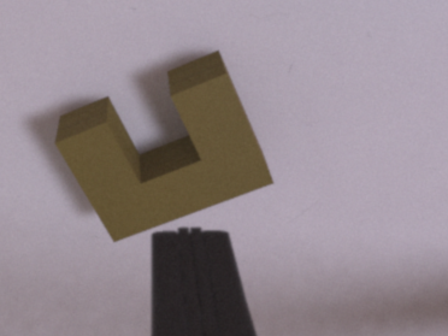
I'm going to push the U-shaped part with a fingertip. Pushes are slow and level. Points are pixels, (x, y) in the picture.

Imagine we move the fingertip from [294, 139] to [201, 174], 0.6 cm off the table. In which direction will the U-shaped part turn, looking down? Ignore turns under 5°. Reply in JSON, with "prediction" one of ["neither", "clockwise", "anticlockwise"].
{"prediction": "clockwise"}
